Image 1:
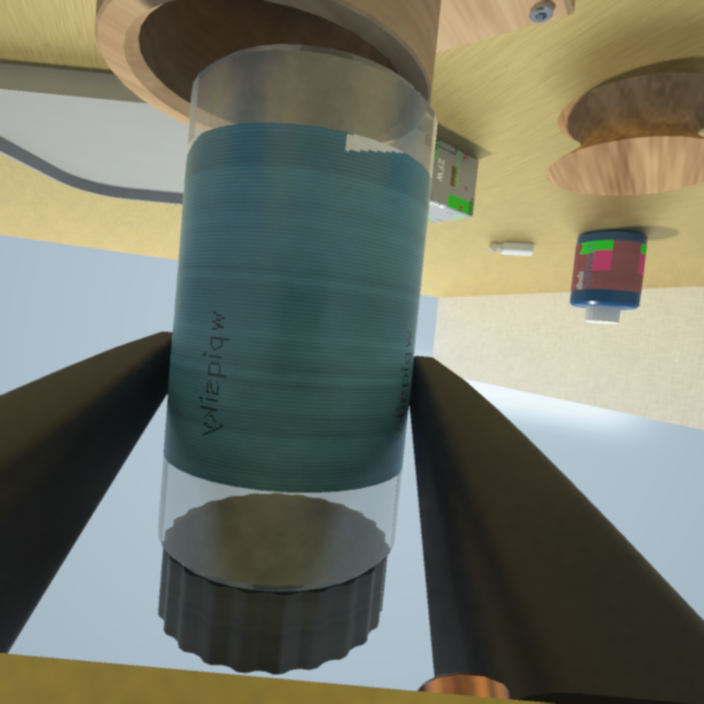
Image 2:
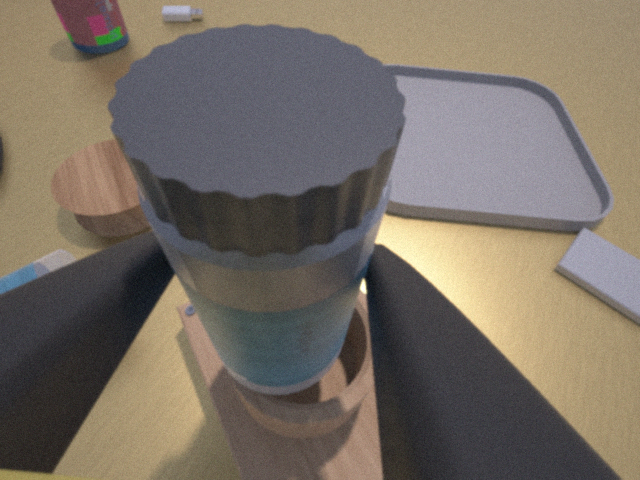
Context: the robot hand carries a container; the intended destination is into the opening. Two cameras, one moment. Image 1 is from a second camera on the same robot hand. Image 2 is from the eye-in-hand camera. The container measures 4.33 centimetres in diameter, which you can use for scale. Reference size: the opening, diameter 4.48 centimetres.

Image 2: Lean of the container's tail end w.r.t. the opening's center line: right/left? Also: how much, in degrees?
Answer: 0°
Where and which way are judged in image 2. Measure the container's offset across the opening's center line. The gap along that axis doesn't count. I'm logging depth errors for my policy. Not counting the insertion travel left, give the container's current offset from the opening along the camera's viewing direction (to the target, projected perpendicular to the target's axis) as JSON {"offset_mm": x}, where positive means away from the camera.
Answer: {"offset_mm": 1.0}
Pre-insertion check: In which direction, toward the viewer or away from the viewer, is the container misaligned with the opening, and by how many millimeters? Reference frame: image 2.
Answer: Away from the viewer, 1.0 mm
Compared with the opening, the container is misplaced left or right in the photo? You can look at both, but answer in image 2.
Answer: Left
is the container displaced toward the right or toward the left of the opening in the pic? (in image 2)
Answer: toward the left
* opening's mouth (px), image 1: [273, 94]
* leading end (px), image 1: [318, 111]
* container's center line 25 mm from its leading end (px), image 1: [305, 250]
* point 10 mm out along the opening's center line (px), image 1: [268, 150]
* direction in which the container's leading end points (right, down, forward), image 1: [0.10, -0.99, -0.05]
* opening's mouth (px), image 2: [304, 334]
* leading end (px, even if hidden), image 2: [281, 329]
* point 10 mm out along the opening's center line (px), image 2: [305, 323]
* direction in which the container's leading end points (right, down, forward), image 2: [-0.06, 0.58, 0.81]
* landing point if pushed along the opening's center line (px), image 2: [281, 332]
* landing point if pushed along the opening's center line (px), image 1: [319, 98]
